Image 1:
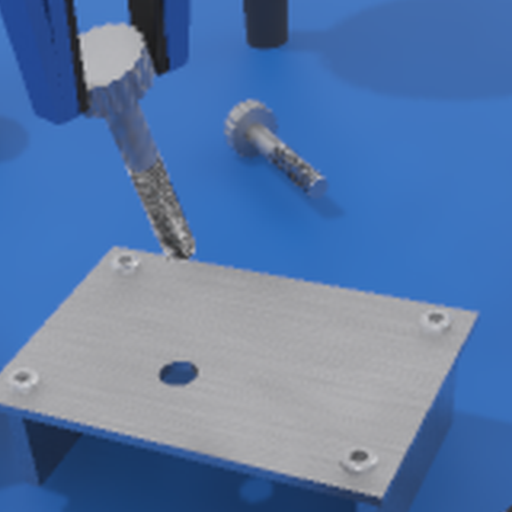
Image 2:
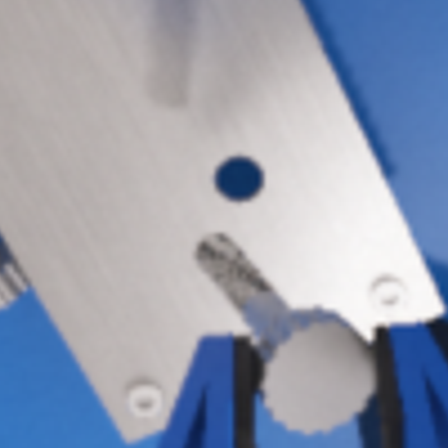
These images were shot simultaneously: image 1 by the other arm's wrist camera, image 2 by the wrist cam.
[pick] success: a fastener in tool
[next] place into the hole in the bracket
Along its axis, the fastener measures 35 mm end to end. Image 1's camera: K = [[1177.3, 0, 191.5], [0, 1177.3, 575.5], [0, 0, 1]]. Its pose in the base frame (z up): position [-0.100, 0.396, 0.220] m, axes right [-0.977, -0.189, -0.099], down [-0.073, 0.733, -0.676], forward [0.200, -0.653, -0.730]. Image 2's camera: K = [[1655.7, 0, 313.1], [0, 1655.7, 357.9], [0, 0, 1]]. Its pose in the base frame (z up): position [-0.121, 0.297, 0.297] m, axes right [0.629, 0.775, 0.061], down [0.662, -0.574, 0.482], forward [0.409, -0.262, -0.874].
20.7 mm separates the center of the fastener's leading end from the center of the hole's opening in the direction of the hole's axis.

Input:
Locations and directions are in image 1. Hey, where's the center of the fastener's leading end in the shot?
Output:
(180, 251)
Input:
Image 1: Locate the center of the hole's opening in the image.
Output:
(178, 373)
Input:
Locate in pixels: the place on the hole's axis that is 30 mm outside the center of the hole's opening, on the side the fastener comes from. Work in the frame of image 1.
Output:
(156, 203)
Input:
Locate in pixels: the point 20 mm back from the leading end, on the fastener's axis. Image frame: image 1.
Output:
(137, 147)
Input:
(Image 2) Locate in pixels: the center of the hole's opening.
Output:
(239, 179)
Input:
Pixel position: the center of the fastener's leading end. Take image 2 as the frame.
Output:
(213, 251)
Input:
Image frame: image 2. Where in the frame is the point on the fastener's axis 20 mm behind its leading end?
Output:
(271, 319)
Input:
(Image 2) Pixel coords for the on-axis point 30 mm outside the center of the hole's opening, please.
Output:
(245, 285)
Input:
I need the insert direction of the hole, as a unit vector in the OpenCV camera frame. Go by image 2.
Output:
[-0.06, -0.48, 0.87]
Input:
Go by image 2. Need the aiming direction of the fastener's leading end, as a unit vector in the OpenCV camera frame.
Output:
[-0.35, -0.41, 0.84]
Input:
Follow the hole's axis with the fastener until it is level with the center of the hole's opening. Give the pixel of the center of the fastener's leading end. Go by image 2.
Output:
(212, 181)
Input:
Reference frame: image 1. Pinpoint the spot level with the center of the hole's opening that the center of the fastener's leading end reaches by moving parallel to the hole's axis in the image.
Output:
(194, 363)
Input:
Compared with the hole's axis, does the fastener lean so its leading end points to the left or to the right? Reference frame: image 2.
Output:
Left
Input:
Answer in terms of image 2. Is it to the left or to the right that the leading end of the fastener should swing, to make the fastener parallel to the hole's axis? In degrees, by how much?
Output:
17 deg right
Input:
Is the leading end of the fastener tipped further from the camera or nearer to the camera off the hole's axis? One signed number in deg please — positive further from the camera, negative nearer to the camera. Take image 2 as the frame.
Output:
3
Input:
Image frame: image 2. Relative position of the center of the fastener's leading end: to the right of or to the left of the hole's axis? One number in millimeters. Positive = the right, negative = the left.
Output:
-3.4
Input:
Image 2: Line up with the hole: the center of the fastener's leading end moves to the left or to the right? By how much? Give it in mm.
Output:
3.4 mm right
